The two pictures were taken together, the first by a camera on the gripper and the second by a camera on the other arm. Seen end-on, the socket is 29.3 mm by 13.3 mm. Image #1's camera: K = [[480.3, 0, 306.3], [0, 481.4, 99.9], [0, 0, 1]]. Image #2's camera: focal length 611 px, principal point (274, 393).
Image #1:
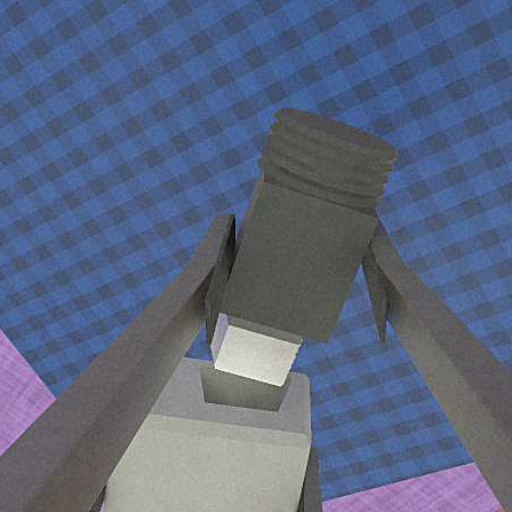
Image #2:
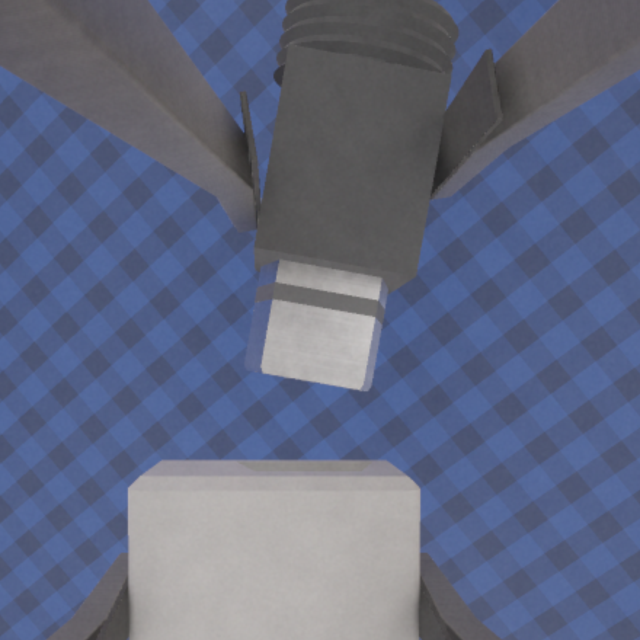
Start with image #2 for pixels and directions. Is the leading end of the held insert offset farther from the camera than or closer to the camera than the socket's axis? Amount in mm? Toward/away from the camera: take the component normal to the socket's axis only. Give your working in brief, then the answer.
Image #2: tip at (309, 381), socket at (306, 466)
Image #1: tip at (249, 363), socket at (244, 388)
Let g be the gap along the axis, d the offset away from image #2's camera, and s the offset to the right in image #2
s ≈ 0.5 mm
In image #2 it looks 15.7 mm out along the axis: 0.99 g + 0.14 d = 15.7
In image #1 it looks 5.8 mm out along the axis: 0.74 g + 0.68 d - 0.02 s = 5.8
Solving: g = 17.3 mm, d = -10.3 mm
=> closer, 10.3 mm

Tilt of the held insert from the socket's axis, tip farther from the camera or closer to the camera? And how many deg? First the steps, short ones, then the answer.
If it were straight, the held insert would be seen about 90° from end-on
It's seen about 90° from end-on
Its back end leans 90 - 90 = 0°
=> 0°
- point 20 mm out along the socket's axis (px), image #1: (254, 329)
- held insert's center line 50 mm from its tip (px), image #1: (313, 196)
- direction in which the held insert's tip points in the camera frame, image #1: [-0.34, 0.92, 0.18]
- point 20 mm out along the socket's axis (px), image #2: (306, 367)
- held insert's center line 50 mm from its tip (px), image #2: (355, 113)
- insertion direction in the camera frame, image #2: [0.00, 1.00, 0.03]
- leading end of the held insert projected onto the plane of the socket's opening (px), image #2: (308, 474)
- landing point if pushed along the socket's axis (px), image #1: (239, 418)

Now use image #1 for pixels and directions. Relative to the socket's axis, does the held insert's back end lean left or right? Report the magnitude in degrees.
right, 10°

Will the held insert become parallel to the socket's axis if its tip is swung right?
yes
